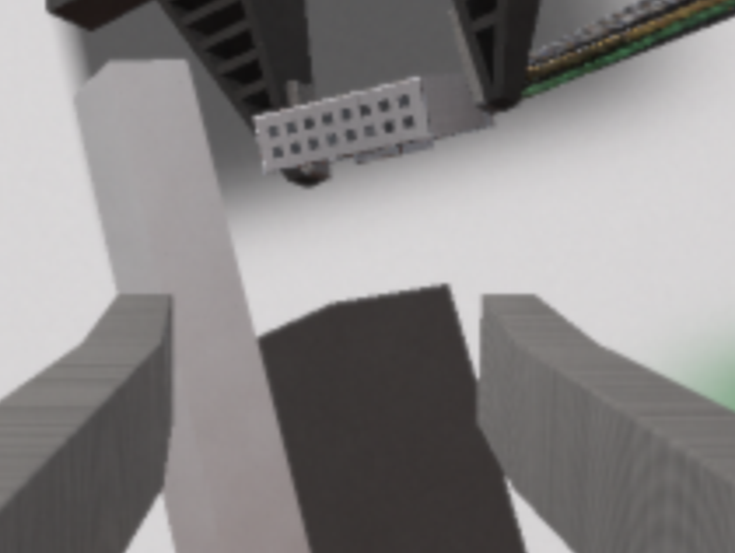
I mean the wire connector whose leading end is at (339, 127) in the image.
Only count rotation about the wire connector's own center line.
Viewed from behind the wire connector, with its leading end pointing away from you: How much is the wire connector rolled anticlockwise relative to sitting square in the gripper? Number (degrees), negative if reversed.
9

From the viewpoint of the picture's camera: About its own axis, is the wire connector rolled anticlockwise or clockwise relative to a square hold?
clockwise

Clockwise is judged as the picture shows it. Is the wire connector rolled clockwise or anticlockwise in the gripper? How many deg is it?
9° clockwise

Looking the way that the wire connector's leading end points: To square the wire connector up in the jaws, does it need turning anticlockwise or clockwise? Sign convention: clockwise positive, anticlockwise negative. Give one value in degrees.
9
